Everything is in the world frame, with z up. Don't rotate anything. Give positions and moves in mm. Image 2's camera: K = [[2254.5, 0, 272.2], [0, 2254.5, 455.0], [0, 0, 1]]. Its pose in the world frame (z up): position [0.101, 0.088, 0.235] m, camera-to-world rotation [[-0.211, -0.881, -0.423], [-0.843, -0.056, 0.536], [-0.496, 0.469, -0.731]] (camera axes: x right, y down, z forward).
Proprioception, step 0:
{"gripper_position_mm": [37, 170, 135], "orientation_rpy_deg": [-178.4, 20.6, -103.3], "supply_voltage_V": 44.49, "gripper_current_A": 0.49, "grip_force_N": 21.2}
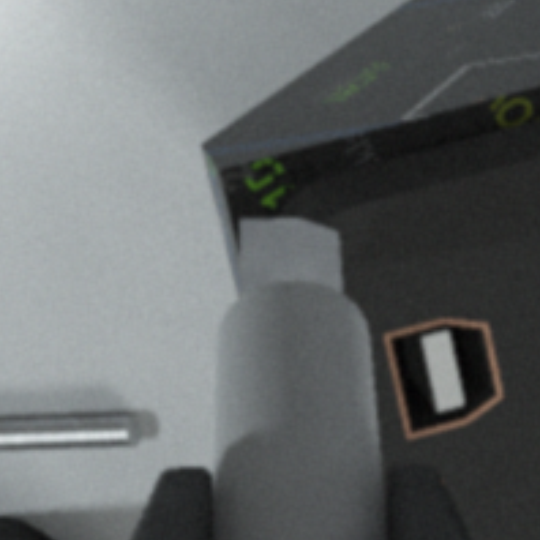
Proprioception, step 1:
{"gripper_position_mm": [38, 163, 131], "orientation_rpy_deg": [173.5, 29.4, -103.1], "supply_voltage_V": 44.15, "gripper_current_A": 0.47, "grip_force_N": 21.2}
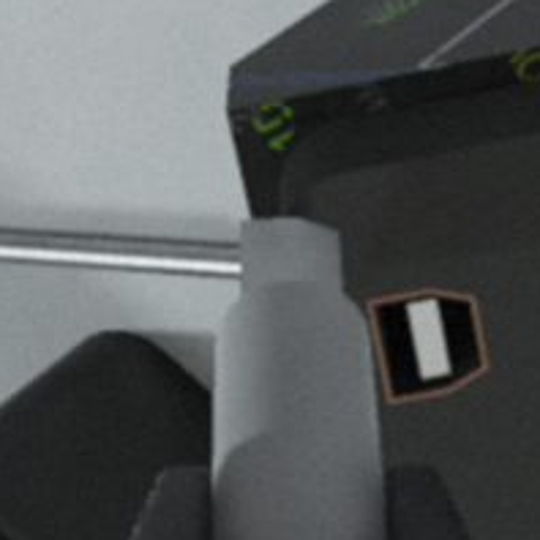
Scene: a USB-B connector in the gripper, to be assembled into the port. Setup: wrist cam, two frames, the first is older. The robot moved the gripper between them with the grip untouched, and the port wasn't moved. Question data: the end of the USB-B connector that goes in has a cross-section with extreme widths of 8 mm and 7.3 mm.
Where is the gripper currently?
[38, 163, 131]

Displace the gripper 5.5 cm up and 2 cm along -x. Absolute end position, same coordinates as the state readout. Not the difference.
[18, 163, 186]
